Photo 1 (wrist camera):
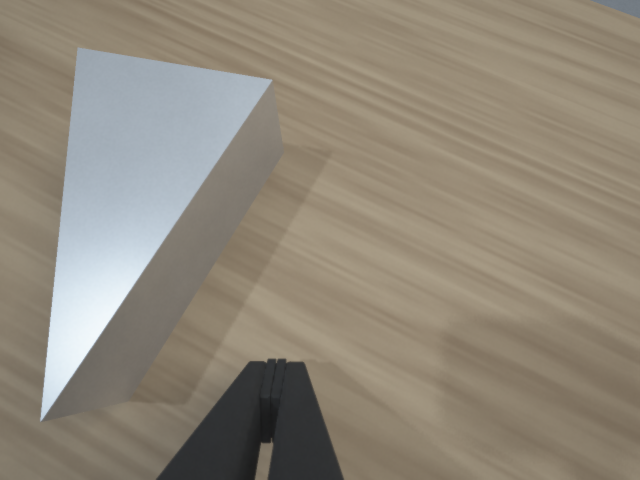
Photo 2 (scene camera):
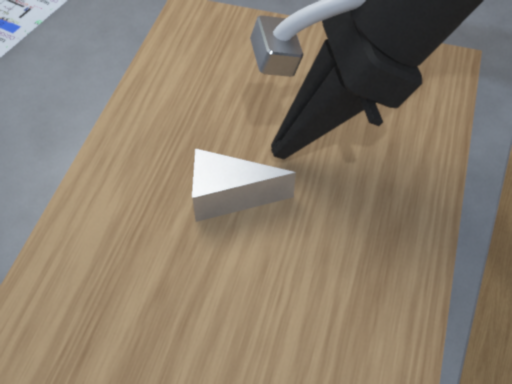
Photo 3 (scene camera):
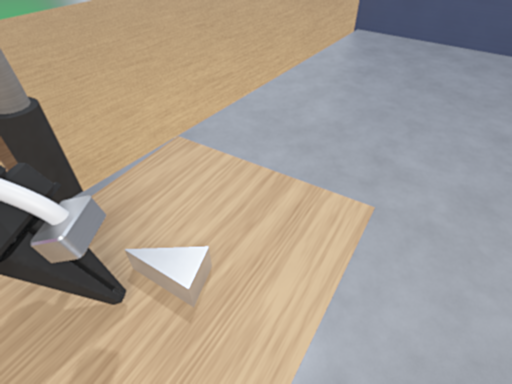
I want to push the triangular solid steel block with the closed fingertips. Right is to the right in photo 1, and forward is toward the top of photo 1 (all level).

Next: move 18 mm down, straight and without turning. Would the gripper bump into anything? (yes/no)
yes

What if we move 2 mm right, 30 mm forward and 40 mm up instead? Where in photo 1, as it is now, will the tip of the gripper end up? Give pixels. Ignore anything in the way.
[270, 219]
